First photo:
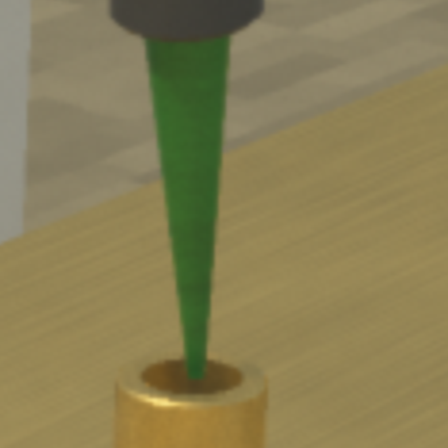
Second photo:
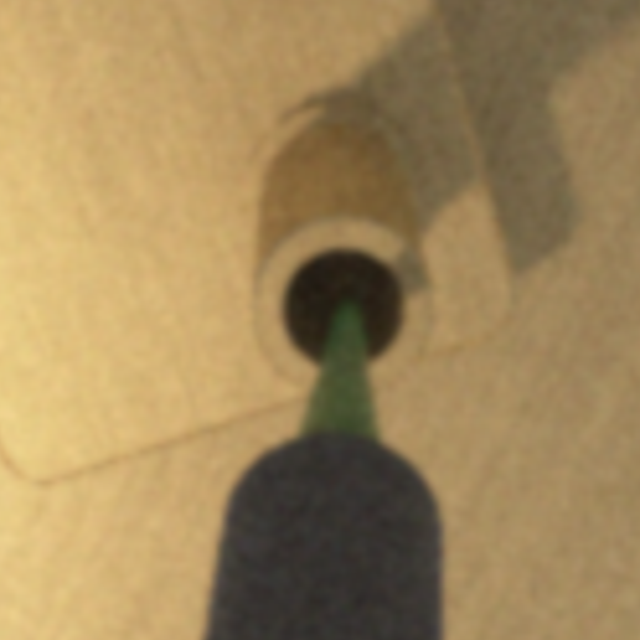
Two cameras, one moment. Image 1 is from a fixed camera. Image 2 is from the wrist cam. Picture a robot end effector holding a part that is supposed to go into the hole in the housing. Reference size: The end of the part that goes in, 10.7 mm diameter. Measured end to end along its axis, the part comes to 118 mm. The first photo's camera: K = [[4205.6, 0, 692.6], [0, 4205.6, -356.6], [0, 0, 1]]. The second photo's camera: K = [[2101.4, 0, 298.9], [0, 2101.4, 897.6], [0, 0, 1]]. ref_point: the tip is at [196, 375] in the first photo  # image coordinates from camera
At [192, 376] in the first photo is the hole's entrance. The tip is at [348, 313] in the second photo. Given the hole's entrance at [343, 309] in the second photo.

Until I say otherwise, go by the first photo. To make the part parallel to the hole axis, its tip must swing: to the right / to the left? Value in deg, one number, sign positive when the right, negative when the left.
-3.7

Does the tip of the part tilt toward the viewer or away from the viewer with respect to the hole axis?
away

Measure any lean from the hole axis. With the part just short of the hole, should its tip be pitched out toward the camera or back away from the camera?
Out toward the camera

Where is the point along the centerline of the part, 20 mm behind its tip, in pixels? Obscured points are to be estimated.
[192, 222]

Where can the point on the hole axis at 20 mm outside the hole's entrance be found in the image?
[199, 217]

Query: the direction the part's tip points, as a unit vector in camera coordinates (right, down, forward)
[-0.01, 0.96, 0.29]

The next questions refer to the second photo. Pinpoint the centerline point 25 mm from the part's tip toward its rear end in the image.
[340, 419]

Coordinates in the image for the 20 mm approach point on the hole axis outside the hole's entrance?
[347, 368]

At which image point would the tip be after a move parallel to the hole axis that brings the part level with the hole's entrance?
[348, 312]

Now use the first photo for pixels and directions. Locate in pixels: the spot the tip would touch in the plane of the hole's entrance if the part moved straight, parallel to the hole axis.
[196, 377]
